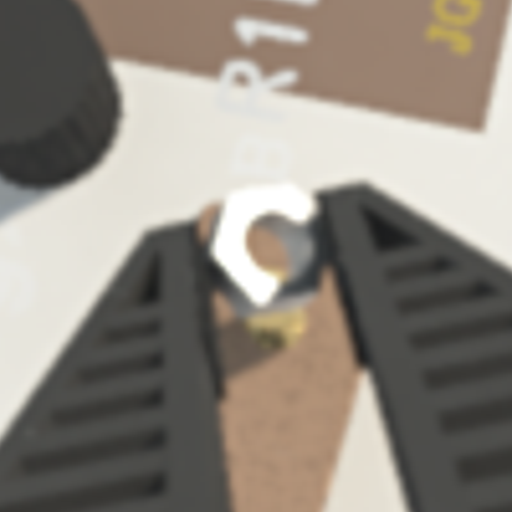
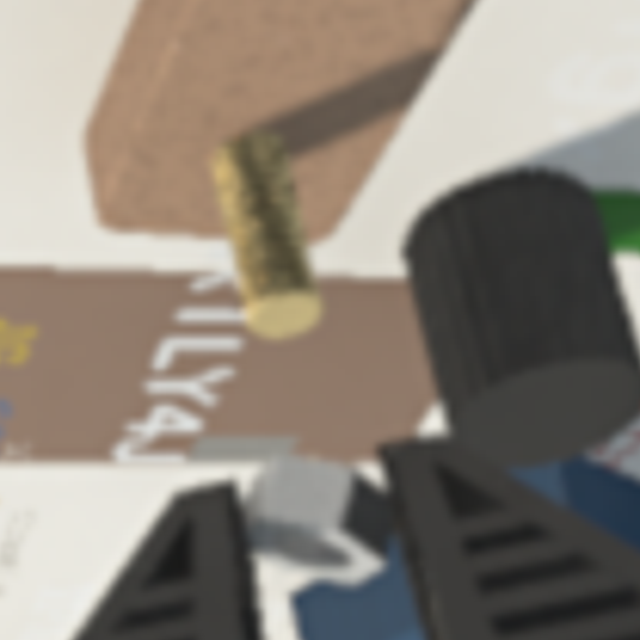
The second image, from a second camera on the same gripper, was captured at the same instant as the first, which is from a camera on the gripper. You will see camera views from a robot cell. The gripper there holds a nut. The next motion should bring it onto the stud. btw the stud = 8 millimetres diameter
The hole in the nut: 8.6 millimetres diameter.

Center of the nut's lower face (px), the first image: x=255, y=262
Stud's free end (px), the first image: x=269, y=298
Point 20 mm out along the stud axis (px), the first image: x=260, y=269
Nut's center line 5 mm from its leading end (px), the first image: x=270, y=249
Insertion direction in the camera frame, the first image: [0.12, 0.16, 0.98]
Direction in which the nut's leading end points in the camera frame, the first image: [-0.29, 0.28, 0.91]
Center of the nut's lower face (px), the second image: x=326, y=487
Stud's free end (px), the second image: x=284, y=316
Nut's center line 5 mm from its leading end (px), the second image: x=313, y=534
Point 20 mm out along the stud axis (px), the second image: x=322, y=490
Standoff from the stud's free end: 19.1 mm
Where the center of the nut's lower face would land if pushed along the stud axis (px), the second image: x=289, y=322
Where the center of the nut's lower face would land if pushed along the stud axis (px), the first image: x=264, y=291
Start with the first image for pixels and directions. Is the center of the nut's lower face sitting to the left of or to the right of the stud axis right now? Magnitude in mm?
0.6 mm left
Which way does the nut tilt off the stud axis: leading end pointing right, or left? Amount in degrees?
24.1° left
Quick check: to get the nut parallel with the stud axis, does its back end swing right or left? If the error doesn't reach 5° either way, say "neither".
Left
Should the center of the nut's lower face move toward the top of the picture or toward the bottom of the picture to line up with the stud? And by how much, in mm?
1.0 mm down
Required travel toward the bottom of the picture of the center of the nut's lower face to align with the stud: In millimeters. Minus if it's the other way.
1.0
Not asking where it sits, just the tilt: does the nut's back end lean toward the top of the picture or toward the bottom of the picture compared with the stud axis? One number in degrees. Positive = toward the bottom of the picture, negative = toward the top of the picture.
-7.2
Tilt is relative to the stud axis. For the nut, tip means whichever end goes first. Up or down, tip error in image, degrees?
Down 7.2°
